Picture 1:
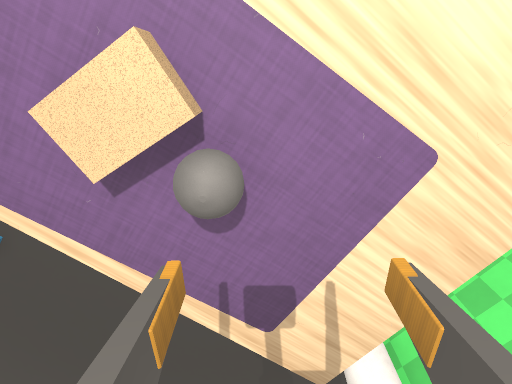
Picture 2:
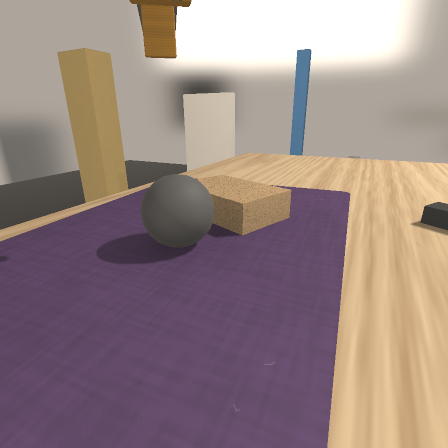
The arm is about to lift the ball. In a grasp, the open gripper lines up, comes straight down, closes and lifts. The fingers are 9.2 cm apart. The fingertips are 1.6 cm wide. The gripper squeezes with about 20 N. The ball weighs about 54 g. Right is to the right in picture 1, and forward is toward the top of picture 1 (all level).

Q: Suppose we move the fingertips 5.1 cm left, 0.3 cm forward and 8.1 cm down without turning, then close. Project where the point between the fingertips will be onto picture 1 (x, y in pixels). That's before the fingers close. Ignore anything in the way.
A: (204, 195)

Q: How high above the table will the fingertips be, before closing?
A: 5.0 cm

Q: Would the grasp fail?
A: Yes.
